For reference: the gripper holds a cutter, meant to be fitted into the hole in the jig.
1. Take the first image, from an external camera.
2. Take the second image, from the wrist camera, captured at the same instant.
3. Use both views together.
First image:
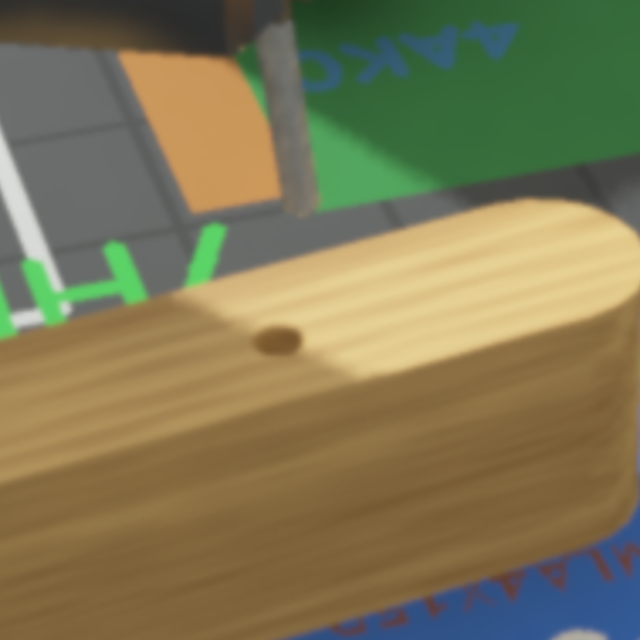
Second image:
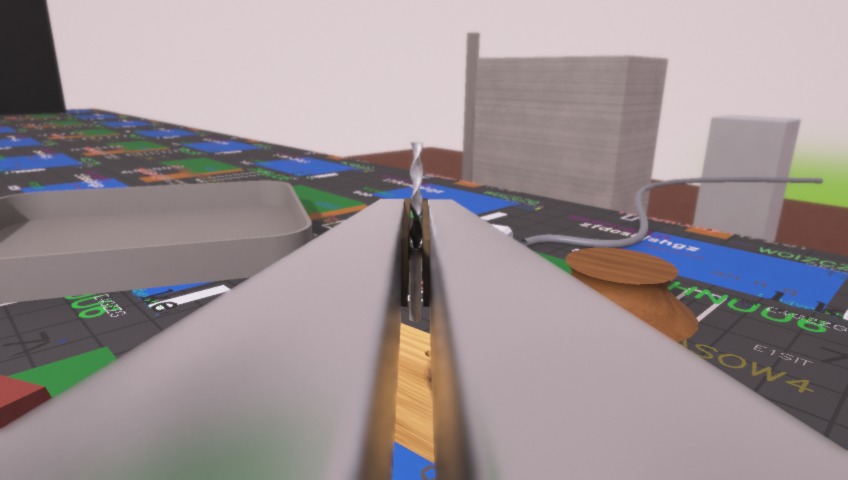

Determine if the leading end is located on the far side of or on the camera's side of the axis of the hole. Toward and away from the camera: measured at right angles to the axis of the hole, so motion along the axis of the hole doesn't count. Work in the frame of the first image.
far side

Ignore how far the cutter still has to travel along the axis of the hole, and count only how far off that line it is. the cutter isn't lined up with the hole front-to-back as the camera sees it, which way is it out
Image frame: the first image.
back, away from the camera

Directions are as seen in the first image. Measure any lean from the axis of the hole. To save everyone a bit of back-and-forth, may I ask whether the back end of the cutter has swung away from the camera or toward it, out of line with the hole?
Away

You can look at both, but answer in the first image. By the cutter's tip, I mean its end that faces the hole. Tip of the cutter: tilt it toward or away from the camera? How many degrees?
Away, 3°

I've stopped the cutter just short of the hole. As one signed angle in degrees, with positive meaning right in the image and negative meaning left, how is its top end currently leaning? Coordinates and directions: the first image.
-6°

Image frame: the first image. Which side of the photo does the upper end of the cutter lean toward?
The left.

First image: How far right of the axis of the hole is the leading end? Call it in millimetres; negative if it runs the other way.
2.6

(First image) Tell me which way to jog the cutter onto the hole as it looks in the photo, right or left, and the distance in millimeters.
Left, 2.6 millimeters
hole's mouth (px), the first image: [278, 339]
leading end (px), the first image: [301, 207]
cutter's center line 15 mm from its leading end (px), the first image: [278, 60]
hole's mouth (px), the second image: [433, 353]
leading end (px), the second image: [415, 319]
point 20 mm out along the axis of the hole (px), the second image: [434, 290]
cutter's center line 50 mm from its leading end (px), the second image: [416, 150]
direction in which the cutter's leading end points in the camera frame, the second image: [-0.01, 0.91, 0.41]
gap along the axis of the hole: 10.9 mm
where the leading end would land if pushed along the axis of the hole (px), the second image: [414, 353]
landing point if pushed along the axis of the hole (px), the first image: [305, 307]
